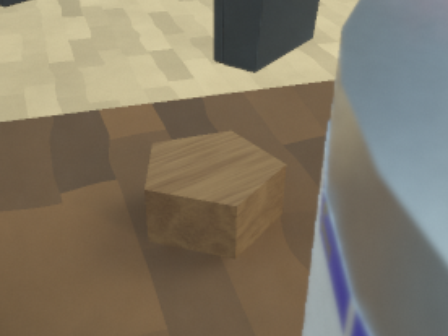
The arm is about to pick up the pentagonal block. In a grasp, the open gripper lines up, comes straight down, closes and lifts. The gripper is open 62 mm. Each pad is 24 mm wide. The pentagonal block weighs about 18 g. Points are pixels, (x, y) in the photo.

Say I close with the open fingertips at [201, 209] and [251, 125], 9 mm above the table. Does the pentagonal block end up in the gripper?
No.
